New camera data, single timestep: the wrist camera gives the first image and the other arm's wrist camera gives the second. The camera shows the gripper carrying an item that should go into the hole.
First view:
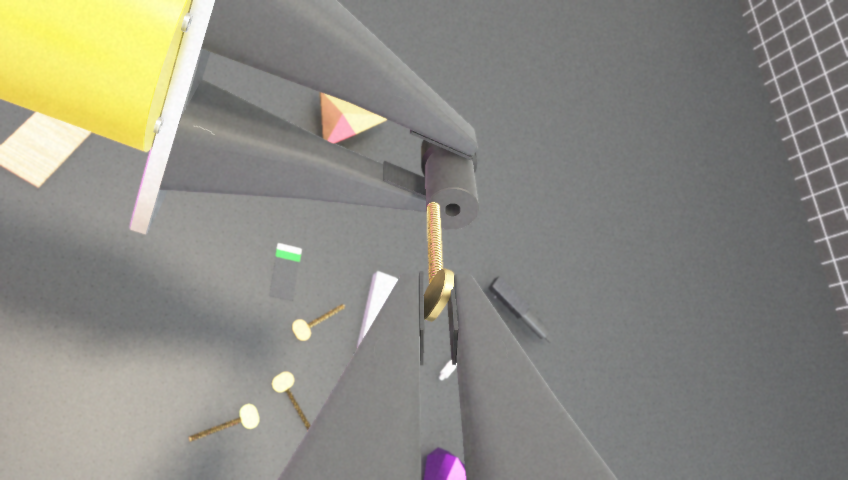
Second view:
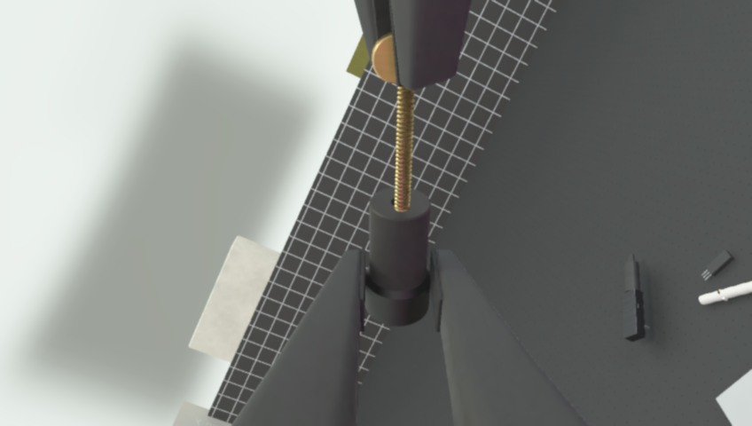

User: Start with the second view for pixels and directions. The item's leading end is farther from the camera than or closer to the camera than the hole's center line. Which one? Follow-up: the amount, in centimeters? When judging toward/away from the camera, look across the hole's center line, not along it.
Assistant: 0.7 cm closer
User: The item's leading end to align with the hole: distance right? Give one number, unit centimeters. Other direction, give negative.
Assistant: -0.1
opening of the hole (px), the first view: (452, 209)
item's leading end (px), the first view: (433, 206)
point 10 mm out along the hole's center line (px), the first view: (454, 229)
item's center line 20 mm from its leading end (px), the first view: (434, 248)
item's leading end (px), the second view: (402, 208)
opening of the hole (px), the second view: (400, 202)
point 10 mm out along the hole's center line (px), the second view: (401, 169)
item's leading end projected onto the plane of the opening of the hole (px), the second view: (401, 216)
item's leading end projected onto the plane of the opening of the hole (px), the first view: (433, 202)
